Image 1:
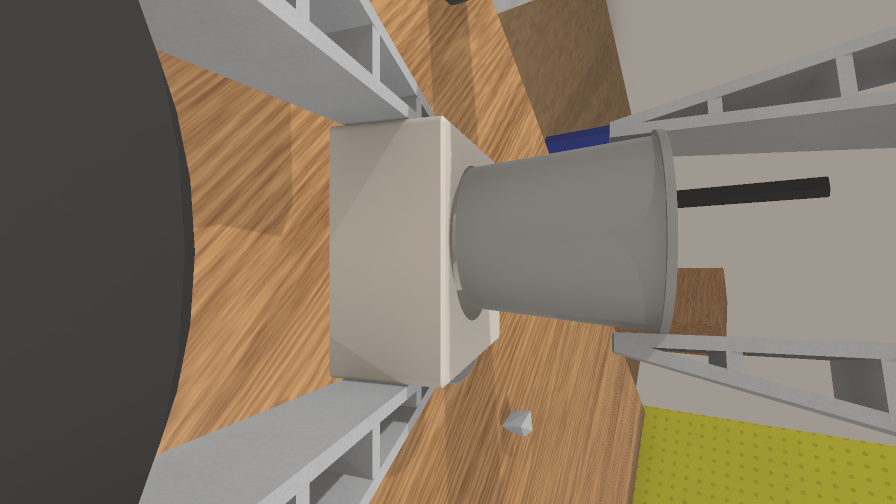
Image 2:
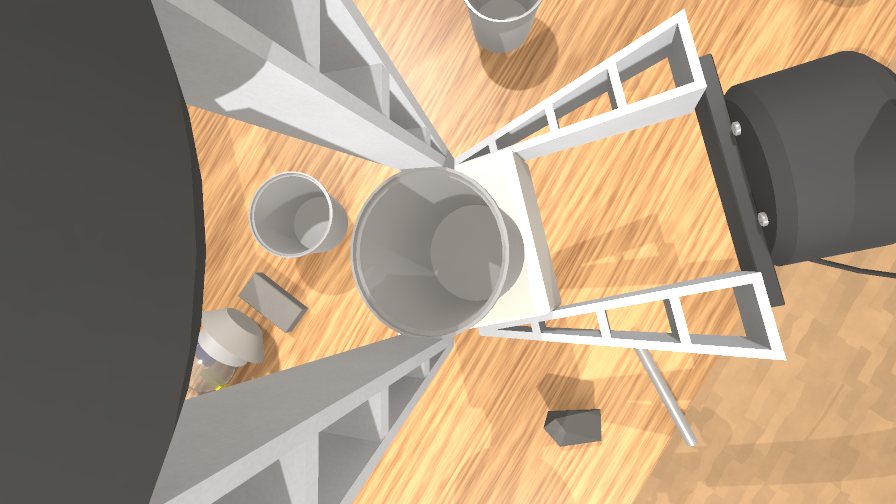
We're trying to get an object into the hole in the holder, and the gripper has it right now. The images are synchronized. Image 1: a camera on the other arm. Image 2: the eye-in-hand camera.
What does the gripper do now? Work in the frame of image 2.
Move the object 6.4 mm farther from the camera. Then slide it straight in.
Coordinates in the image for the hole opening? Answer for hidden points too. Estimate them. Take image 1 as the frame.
[475, 243]
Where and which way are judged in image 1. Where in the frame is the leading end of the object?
[476, 237]
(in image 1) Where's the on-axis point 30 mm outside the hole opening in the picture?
[573, 242]
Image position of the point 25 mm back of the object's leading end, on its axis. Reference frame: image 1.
[561, 236]
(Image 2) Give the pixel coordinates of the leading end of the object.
[475, 252]
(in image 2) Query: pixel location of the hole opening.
[462, 252]
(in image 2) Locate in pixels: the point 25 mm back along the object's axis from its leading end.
[453, 252]
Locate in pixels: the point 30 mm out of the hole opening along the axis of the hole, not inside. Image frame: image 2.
[433, 252]
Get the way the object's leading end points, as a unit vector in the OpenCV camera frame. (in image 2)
[0.37, 0.00, 0.93]
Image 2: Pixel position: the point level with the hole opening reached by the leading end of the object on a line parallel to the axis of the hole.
[476, 252]
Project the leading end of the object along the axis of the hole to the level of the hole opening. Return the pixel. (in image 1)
[469, 238]
